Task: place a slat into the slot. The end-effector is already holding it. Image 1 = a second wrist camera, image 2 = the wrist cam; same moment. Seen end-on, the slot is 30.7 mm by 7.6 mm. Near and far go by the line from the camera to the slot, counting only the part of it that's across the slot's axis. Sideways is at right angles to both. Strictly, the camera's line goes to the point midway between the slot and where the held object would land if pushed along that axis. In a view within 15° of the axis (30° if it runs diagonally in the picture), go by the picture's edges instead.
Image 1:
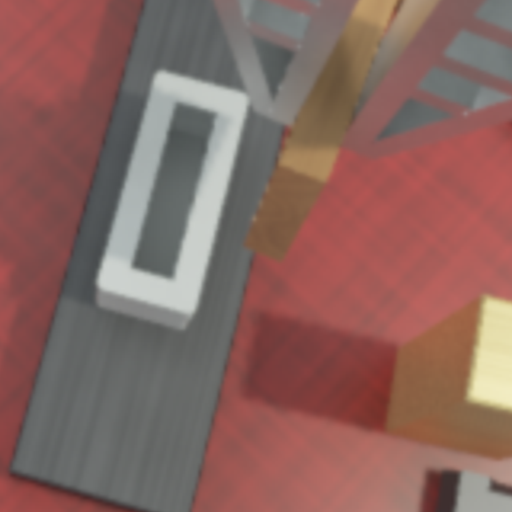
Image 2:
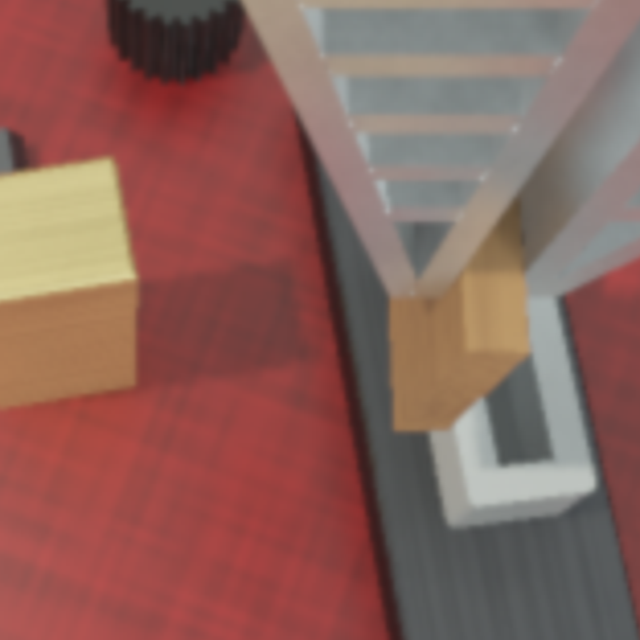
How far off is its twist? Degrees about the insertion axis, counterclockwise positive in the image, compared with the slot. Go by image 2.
-8
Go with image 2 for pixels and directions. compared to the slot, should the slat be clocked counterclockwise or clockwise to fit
counterclockwise
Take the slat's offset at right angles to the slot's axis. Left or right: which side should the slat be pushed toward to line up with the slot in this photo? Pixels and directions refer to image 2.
right
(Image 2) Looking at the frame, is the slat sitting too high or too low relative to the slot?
Too low
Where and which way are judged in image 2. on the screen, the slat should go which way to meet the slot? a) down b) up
b
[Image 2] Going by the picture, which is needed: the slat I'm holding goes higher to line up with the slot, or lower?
higher
